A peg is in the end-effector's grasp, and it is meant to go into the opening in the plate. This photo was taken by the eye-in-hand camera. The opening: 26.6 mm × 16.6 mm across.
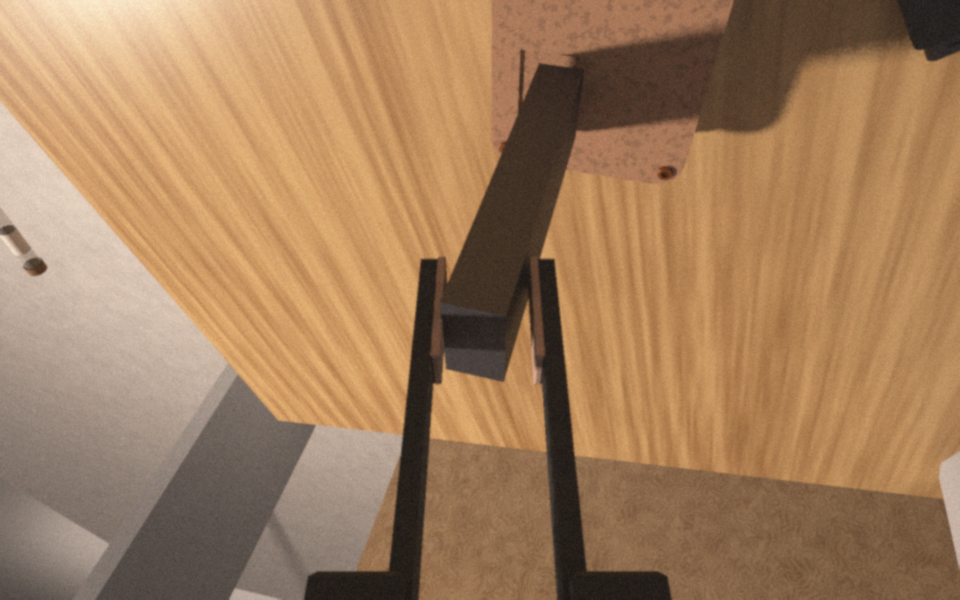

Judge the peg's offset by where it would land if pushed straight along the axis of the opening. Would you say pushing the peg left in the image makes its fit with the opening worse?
No
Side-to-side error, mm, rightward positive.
3.8 mm
